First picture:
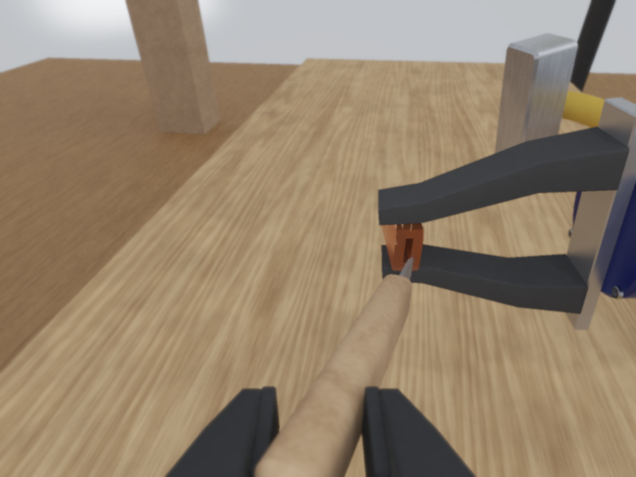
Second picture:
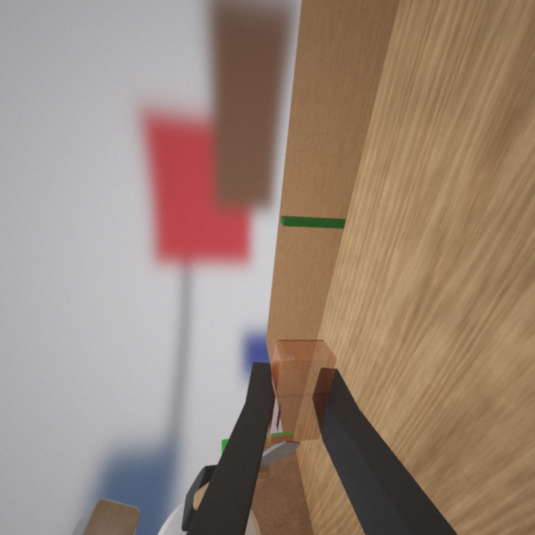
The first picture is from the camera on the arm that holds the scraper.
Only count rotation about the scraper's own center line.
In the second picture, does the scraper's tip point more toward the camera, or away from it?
Toward

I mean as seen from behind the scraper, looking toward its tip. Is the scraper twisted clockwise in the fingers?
Yes
